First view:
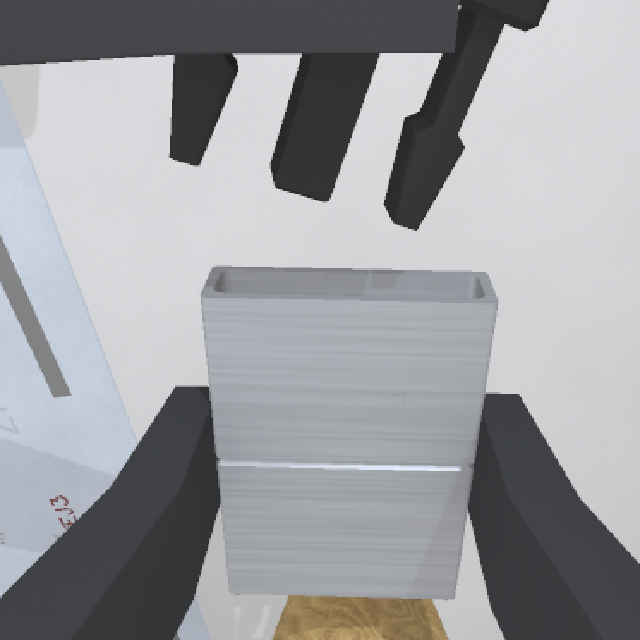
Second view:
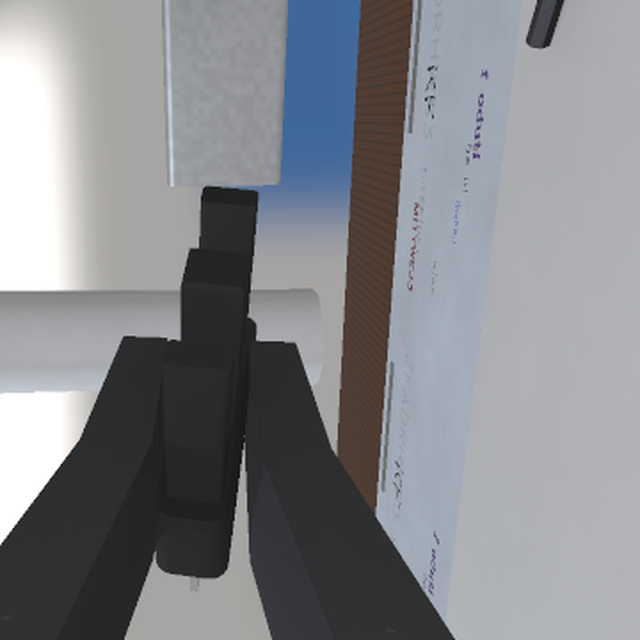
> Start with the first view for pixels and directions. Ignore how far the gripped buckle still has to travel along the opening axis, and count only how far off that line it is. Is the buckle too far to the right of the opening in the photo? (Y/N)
N

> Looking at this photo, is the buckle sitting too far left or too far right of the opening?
It's sitting too far left.

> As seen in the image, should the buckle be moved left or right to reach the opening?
Right

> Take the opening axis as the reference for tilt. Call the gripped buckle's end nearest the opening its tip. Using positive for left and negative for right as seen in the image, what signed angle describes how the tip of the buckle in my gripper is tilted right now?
18°

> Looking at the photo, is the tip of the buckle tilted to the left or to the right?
To the left.

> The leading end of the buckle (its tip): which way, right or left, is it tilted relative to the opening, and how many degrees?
Left, 18°
